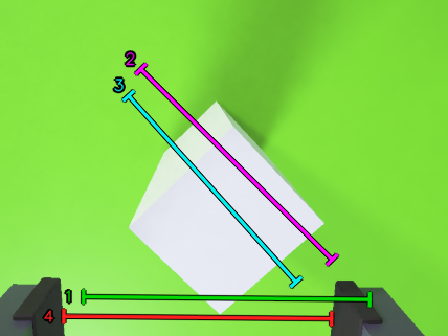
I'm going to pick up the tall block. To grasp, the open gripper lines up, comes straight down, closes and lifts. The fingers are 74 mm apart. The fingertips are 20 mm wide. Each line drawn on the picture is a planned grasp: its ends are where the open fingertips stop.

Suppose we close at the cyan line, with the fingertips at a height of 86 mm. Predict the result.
It's held firmly, and lifts cleanly.
